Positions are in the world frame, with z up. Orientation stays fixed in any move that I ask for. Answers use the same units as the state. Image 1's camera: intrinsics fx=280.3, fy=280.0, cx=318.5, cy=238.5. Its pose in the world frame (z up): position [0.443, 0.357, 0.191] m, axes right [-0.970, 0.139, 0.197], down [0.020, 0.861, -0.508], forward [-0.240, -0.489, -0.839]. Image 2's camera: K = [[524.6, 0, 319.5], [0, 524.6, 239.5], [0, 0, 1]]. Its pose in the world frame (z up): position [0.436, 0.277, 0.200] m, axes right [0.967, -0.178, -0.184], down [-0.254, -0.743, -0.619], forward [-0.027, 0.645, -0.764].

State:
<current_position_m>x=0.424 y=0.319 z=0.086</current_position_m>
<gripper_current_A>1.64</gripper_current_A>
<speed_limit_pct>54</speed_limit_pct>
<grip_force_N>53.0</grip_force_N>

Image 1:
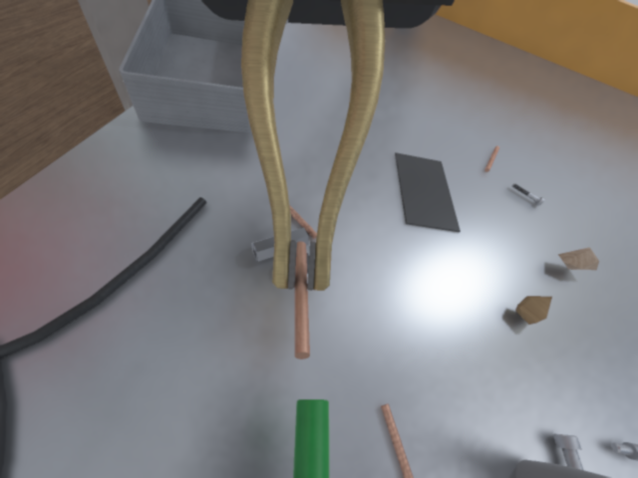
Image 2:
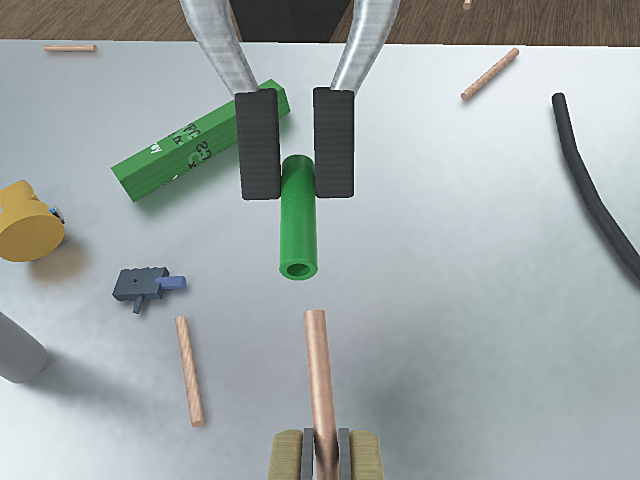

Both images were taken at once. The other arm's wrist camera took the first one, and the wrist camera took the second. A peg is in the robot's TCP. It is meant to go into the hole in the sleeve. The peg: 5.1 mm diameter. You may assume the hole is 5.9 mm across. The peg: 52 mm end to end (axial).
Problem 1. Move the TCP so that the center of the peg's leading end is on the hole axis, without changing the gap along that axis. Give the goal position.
x=0.420 y=0.320 z=0.086
